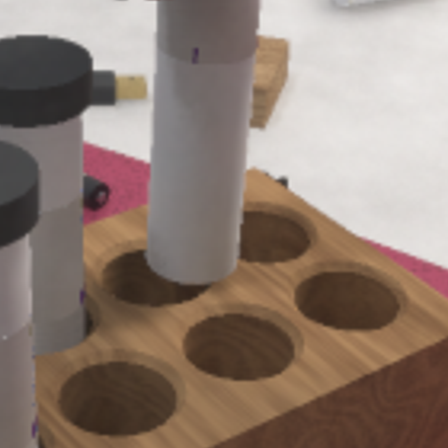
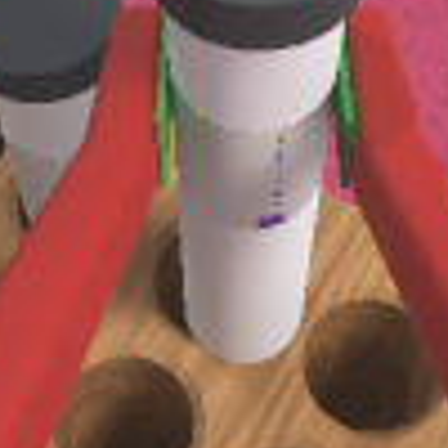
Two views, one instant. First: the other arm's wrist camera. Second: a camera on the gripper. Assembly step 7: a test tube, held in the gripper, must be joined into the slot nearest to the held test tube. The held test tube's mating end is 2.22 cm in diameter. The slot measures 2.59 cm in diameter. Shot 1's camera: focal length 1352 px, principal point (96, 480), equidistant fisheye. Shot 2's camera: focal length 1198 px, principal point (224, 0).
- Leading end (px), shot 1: (191, 261)
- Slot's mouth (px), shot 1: (153, 270)
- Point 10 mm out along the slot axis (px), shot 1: (154, 236)
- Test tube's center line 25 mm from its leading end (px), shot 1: (197, 172)
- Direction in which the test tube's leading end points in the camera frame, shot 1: [-0.02, 0.73, 0.68]
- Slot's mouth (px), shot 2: (218, 273)
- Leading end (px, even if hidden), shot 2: (243, 307)
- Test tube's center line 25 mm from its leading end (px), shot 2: (245, 253)
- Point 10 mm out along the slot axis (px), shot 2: (218, 251)
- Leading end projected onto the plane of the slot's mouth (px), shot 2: (243, 312)
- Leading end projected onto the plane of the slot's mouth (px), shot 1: (191, 268)

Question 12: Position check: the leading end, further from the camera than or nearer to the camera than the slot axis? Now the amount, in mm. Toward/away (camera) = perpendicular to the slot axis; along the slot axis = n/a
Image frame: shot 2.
Nearer, 8 mm

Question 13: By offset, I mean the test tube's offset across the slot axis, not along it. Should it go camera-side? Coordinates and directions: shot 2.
No.

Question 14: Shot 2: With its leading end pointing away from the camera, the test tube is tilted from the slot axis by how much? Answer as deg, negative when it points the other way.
+1

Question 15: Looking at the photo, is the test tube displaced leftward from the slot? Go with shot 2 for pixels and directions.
No
